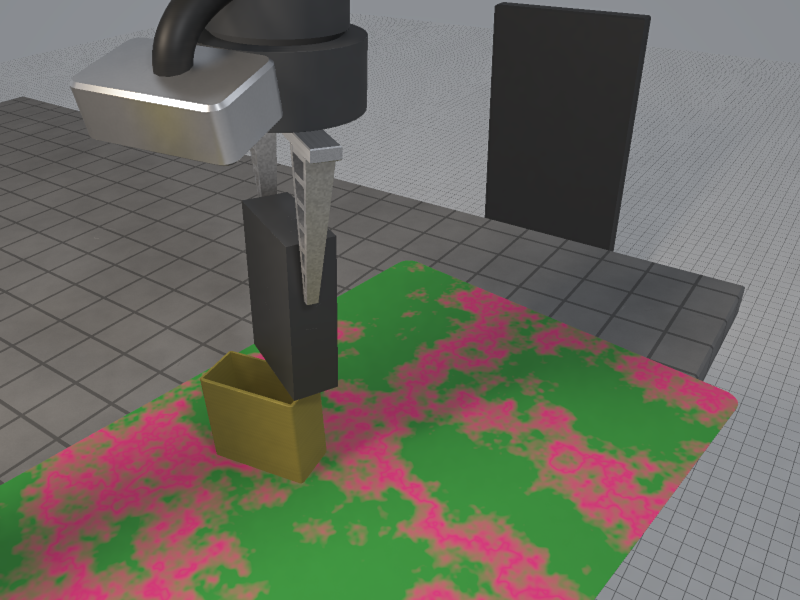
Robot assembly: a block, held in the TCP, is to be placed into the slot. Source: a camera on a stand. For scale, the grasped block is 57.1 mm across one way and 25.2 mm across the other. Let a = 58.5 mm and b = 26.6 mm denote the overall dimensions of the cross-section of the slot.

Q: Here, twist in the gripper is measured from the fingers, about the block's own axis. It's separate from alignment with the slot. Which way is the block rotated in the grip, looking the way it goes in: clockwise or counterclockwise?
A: counterclockwise

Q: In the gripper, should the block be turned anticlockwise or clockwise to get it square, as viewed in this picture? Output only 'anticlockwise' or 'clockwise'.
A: clockwise

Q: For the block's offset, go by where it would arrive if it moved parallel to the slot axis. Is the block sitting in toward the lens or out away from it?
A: in

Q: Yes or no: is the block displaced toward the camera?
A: Yes

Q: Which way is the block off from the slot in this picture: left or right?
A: right

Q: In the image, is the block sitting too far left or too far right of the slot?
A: Right

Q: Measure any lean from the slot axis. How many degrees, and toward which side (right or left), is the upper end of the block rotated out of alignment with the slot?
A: 3.5° to the right

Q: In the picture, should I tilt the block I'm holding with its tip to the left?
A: No

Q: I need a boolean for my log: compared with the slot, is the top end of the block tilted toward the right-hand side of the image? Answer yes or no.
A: yes

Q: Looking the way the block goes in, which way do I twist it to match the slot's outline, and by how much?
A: Counterclockwise, 34.9°

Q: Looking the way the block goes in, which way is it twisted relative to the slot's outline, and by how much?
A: Clockwise, 34.9°

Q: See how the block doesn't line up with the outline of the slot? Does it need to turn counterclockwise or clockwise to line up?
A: counterclockwise
